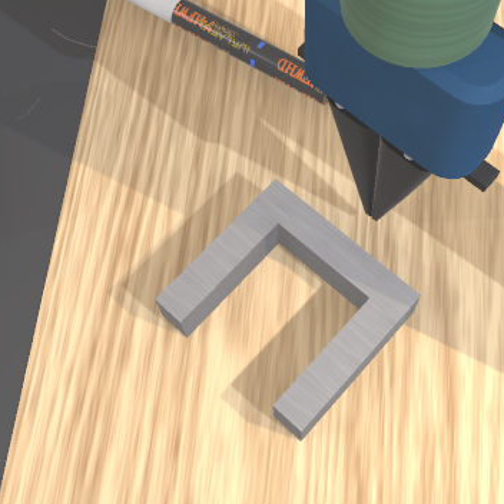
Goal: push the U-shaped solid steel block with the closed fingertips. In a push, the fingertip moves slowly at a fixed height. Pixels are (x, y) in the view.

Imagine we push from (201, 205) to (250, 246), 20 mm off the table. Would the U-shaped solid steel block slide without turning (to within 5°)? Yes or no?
Yes
